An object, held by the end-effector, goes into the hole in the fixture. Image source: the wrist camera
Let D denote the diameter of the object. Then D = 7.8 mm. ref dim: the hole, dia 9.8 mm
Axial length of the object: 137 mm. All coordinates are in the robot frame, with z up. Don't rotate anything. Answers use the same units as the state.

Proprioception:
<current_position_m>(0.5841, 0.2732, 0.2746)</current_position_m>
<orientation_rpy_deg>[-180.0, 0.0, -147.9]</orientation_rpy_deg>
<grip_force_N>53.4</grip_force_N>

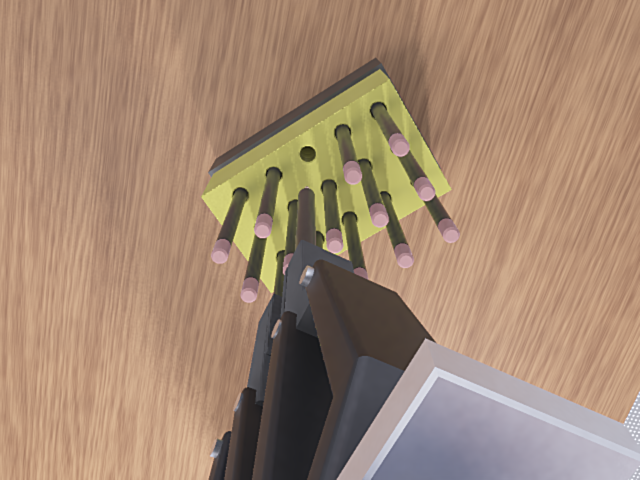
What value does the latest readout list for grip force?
53.4 N

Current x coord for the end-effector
0.5841

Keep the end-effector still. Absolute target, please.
(0.5841, 0.2732, 0.2746)
